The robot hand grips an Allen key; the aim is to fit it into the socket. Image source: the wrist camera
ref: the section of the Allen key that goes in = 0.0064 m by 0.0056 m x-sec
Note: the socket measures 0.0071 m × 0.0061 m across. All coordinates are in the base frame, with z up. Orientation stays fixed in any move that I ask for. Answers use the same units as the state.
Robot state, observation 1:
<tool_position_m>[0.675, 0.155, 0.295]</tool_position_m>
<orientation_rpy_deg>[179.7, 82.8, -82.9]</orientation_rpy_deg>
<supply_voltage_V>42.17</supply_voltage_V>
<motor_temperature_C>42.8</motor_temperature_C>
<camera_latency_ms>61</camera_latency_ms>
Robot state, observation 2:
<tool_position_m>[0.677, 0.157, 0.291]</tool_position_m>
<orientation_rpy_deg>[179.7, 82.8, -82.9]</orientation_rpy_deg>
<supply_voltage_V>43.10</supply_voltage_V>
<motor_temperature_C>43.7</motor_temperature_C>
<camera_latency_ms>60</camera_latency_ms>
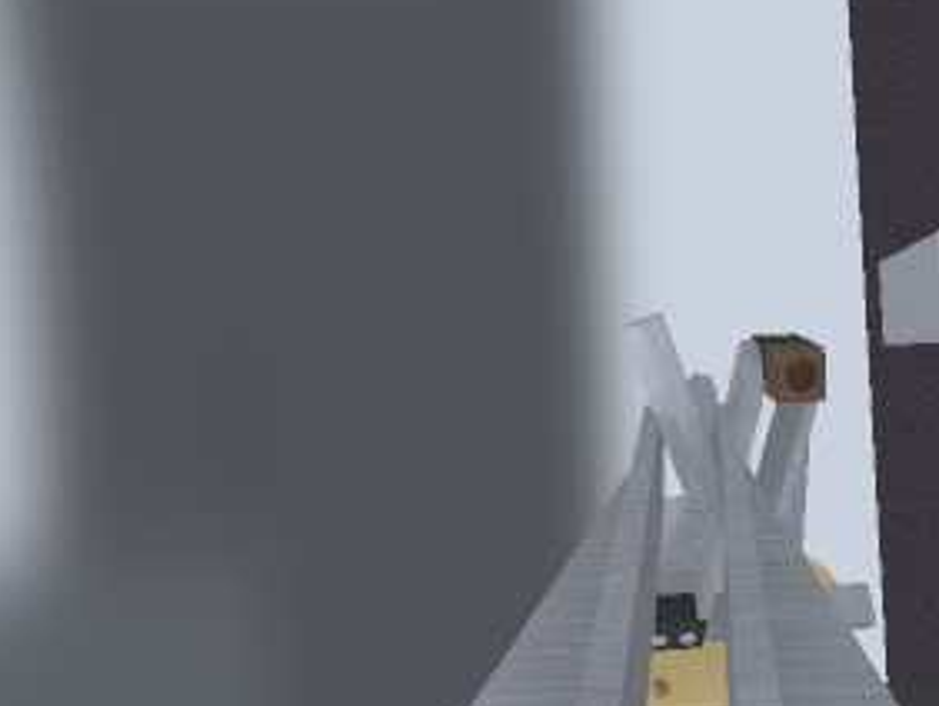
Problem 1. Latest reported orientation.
[179.7, 82.8, -82.9]
